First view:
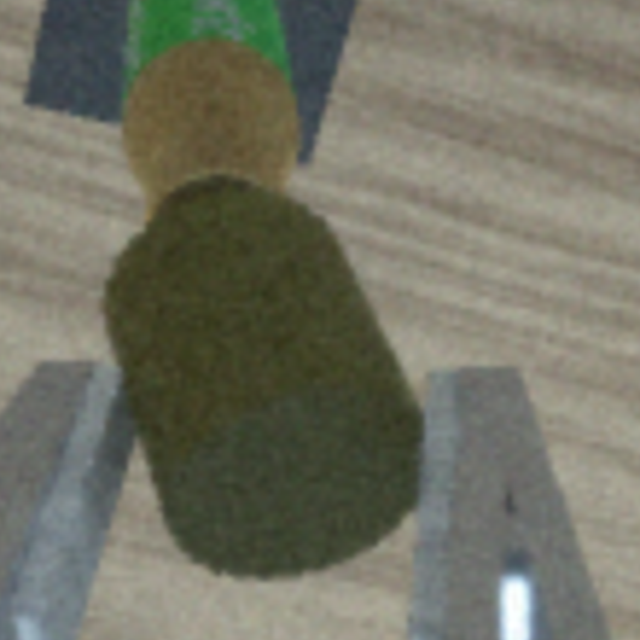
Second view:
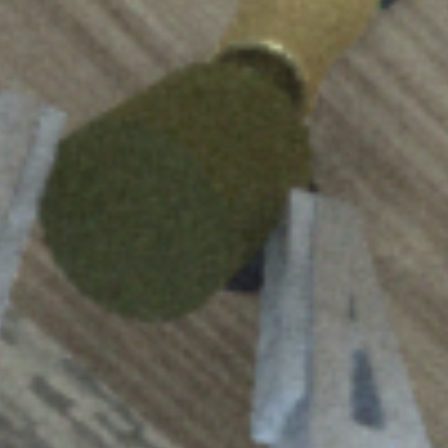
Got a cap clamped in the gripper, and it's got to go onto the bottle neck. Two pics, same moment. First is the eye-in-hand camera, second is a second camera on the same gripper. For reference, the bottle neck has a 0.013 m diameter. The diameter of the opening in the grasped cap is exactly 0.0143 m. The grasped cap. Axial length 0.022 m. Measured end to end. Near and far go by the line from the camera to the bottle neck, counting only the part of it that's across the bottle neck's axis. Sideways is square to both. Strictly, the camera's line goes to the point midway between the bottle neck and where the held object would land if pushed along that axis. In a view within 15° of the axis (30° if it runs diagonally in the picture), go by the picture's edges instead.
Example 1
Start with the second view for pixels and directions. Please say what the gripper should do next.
Swing the cap's back end 11.6° right and 12.9° away from the camera, pivoting on its leading end. Move the cap 0.001 m towards the camera. Then push it straight on.
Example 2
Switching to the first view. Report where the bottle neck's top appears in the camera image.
(219, 240)
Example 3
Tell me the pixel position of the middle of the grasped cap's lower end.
(223, 289)
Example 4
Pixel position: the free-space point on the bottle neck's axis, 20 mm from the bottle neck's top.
(229, 359)
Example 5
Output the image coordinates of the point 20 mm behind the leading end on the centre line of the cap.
(294, 465)
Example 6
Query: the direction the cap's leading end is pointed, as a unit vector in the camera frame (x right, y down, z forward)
[-0.36, -0.52, 0.78]
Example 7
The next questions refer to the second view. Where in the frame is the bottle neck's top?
(257, 89)
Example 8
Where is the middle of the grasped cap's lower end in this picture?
(224, 150)
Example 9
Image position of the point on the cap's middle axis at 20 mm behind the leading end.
(141, 215)
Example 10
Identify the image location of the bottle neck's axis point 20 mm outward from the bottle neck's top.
(201, 195)
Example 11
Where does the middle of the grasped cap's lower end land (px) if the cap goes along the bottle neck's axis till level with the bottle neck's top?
(253, 95)
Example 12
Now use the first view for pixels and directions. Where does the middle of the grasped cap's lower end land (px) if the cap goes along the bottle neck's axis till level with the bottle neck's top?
(219, 229)
